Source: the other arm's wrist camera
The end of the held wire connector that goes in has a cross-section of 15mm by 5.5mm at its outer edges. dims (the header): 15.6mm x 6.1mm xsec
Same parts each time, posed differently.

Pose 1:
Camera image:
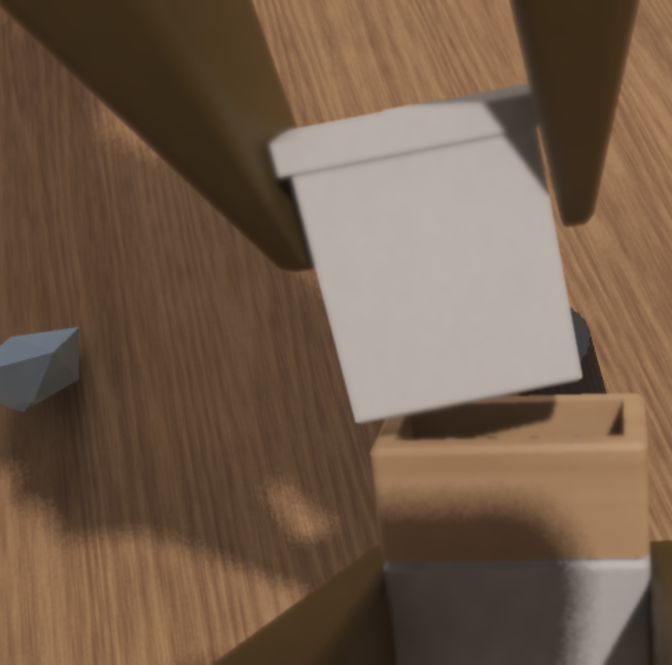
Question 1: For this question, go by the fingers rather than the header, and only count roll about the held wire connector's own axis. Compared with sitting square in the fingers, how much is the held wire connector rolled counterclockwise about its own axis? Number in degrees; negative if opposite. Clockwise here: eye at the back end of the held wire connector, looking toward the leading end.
8

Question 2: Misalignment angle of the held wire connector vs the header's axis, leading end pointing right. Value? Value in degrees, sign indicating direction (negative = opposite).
7

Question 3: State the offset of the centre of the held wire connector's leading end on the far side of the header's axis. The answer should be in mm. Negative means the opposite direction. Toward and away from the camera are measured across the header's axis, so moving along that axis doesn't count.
-1.8

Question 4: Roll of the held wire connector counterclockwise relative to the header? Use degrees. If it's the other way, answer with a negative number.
8

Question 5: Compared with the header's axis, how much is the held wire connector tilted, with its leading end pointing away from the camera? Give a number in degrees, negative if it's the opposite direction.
-1
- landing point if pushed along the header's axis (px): (473, 433)

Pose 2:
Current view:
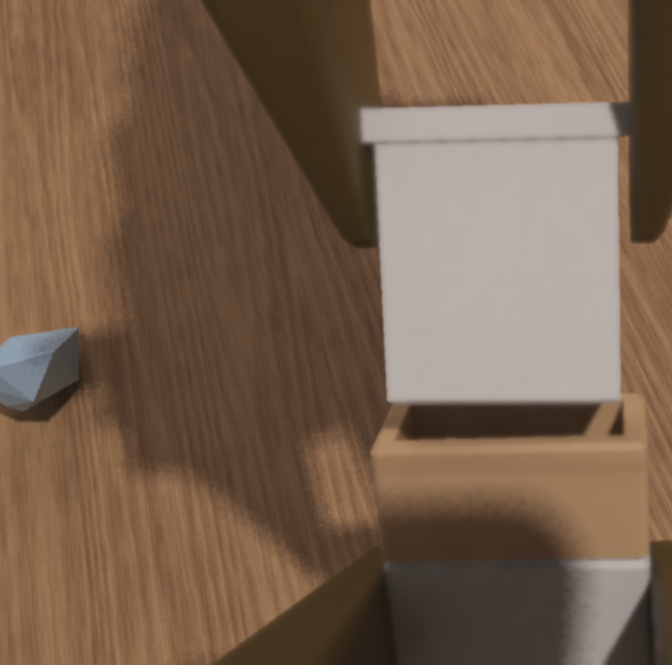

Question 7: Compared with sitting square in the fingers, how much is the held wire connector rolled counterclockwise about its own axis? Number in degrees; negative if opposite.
-1

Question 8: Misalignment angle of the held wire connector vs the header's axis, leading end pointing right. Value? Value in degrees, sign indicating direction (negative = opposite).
-2

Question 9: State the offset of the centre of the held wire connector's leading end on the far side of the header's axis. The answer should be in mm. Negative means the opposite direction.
-3.0

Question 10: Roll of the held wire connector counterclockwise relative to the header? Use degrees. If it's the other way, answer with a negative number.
-1

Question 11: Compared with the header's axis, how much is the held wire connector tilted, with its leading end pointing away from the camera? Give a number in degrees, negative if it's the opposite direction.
-9
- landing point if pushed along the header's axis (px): (510, 437)

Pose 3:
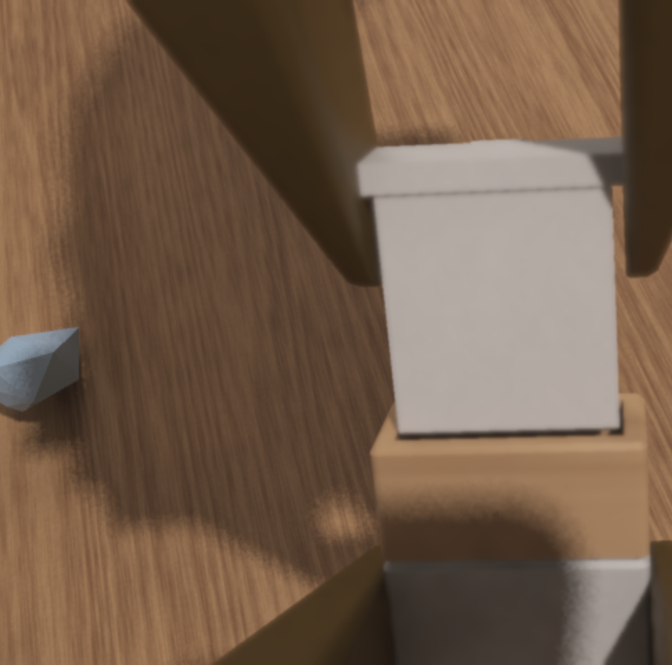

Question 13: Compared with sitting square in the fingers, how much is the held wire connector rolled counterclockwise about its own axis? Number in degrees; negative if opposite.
0

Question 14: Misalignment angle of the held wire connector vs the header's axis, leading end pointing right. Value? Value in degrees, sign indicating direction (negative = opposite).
0

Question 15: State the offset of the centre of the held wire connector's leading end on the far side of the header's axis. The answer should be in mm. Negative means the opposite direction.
0.0

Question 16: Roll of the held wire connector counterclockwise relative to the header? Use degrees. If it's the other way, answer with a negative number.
0

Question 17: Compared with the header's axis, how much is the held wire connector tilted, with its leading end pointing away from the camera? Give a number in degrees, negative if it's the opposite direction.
0
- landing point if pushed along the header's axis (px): (512, 419)
